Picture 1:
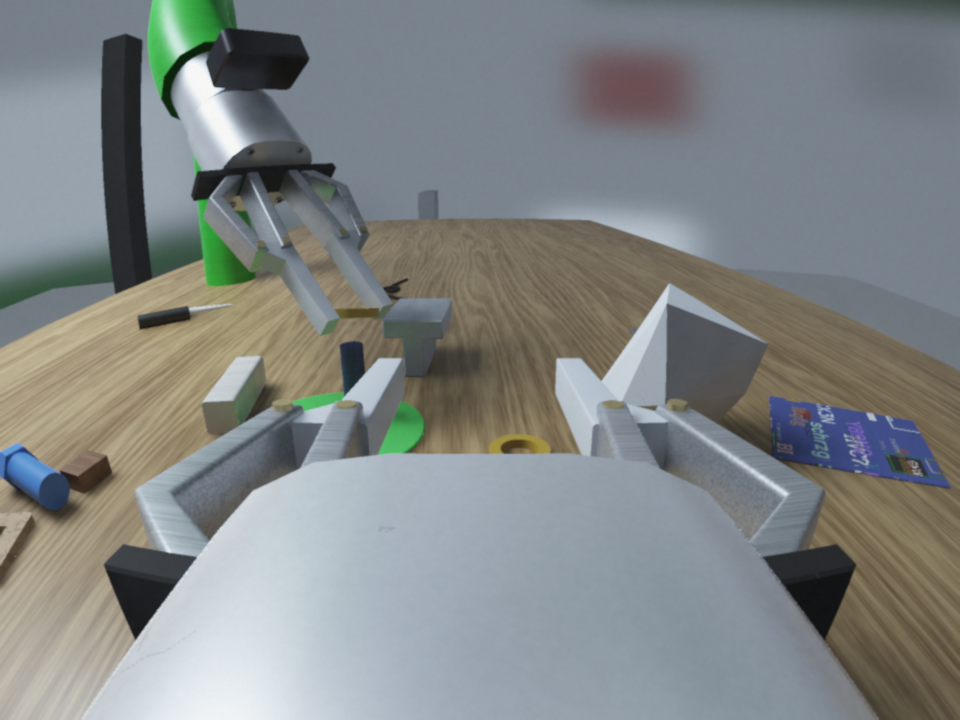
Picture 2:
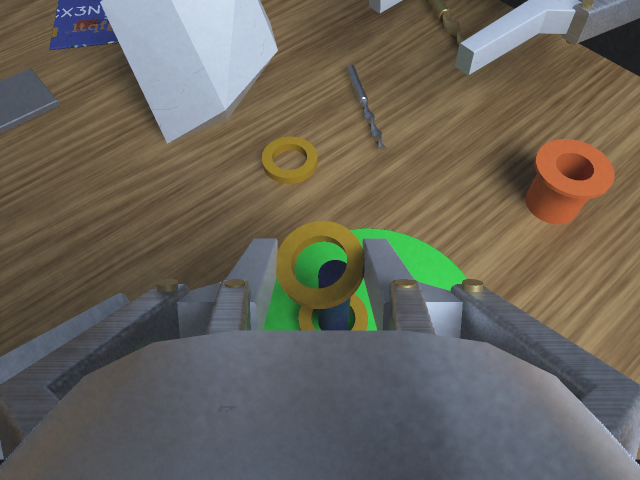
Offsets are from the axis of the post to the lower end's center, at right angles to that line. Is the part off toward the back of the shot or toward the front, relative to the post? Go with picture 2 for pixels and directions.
Toward the front
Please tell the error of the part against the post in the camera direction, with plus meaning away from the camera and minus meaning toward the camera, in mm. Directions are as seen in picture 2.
-4.3 mm
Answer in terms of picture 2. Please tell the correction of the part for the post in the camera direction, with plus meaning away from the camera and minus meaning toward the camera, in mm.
+4.3 mm
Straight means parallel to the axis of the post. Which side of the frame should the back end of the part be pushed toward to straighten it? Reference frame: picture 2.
Right
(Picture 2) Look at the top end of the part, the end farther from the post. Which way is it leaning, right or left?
Left
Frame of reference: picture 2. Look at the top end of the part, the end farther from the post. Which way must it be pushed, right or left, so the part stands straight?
Right
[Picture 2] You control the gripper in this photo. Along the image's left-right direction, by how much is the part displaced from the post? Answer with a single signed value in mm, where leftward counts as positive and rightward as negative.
+4.8 mm
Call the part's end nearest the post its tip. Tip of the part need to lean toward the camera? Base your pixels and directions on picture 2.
Yes
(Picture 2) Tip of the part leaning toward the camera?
No
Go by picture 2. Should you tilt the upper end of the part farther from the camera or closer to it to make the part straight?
farther
